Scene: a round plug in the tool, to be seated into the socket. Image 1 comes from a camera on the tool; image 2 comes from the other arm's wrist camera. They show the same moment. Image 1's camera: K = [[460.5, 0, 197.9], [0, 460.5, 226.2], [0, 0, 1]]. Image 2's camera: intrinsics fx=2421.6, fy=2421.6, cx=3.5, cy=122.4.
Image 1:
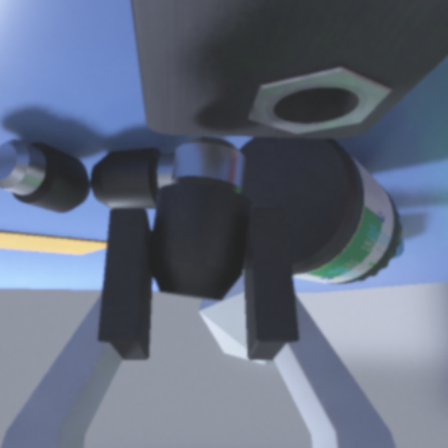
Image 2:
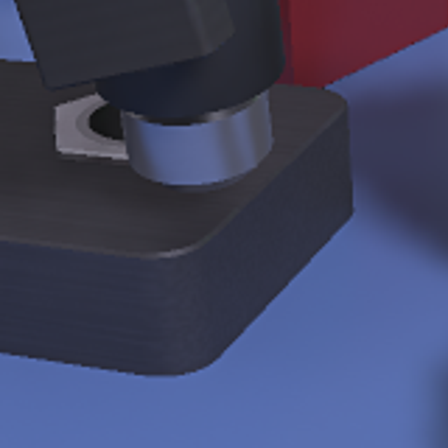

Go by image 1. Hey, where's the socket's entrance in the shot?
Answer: (315, 106)
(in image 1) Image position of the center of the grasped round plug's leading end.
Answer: (212, 146)
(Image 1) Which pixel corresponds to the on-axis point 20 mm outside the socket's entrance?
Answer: (319, 190)
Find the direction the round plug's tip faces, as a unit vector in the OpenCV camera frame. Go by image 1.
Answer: [0.14, -0.97, 0.18]
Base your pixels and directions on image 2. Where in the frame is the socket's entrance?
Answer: (156, 116)
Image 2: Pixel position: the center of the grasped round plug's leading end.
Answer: (202, 165)
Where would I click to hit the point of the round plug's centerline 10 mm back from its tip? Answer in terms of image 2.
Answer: (192, 97)
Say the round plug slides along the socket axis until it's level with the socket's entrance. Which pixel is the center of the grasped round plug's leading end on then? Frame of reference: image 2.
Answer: (204, 190)
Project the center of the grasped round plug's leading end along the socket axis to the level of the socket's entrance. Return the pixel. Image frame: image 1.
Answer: (212, 133)
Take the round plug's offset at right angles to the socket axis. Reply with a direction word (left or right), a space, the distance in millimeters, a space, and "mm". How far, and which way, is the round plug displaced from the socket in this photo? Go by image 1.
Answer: left 25.3 mm
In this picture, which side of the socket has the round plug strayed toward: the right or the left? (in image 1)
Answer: It has strayed toward the left.
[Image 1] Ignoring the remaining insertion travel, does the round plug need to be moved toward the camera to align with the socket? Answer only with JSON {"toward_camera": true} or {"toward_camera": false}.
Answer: {"toward_camera": true}
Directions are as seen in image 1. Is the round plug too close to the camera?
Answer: No.
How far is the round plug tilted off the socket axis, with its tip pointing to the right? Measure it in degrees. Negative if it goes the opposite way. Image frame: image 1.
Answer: 8
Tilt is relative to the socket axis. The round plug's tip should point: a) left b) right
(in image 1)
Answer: a
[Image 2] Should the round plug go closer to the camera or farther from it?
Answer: Farther
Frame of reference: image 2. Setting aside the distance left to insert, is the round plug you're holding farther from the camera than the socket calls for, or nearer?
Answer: Nearer
